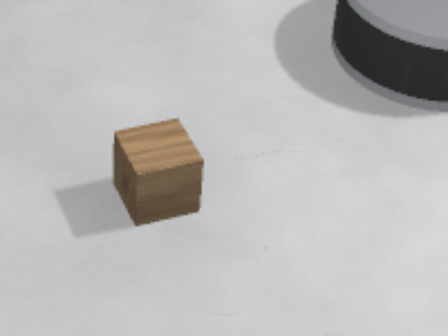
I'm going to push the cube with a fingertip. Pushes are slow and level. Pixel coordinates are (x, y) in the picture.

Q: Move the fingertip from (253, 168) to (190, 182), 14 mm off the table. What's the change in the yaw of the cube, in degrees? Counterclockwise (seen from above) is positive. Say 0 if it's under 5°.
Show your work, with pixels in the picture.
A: In the picture, it goes mostly left.
The center of mass is at (157, 171).
The push's line passes below the center of mass.
Pushing left, below the center of mass, turns it clockwise.
Answer: -27
